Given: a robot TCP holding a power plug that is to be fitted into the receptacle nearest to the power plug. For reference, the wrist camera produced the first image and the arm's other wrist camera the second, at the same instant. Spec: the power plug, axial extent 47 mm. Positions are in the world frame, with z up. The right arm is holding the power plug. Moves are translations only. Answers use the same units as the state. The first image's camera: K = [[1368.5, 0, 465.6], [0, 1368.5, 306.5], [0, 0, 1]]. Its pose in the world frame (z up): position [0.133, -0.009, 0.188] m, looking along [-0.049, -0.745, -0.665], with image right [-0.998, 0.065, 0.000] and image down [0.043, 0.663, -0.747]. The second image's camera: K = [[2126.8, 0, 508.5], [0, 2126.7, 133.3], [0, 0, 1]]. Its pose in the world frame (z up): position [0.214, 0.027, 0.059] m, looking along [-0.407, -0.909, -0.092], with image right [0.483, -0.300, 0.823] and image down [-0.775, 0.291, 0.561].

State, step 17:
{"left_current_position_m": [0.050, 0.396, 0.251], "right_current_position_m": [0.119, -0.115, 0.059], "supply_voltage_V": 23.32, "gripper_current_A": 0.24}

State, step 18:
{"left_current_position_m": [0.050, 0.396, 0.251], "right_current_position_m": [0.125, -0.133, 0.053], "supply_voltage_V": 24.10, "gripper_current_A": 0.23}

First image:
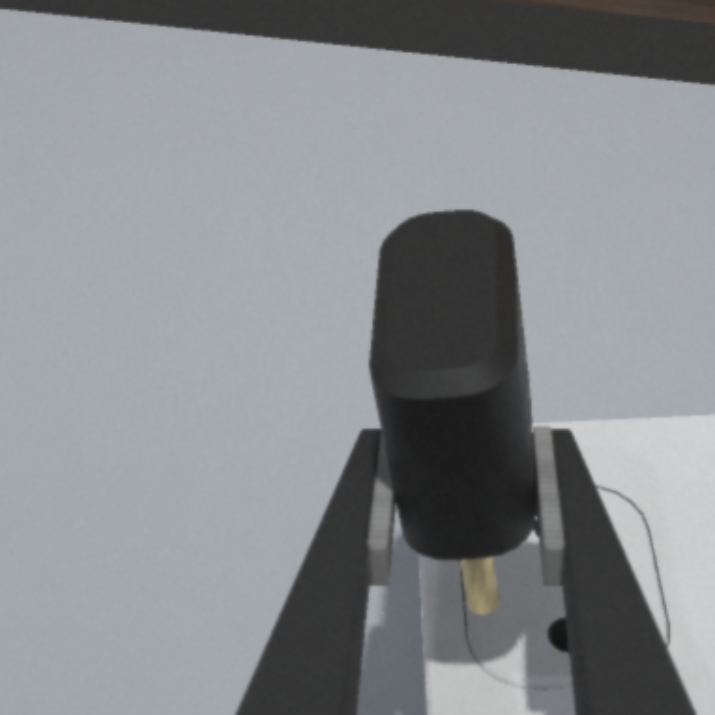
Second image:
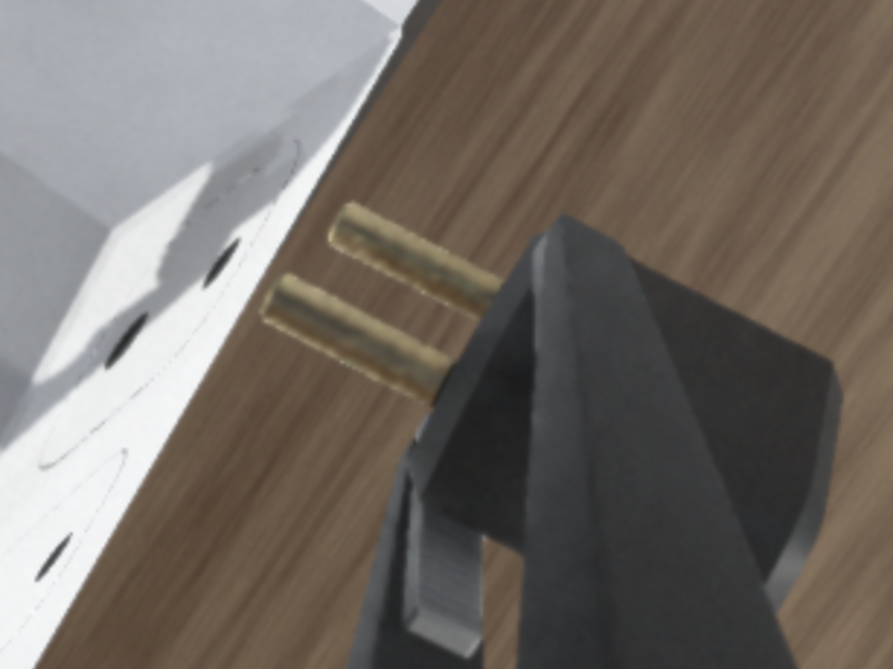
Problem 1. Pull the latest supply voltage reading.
24.10 V
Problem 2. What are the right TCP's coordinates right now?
[0.125, -0.133, 0.053]
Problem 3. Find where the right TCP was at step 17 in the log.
[0.119, -0.115, 0.059]
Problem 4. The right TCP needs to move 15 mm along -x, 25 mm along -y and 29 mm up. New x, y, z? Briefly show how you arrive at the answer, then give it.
Now at [0.125, -0.133, 0.053]
Move by [-0.015, -0.025, 0.029]
x: 0.125 - 0.015 = 0.110
y: -0.133 - 0.025 = -0.158
z: 0.053 + 0.029 = 0.082
So: [0.110, -0.158, 0.082]
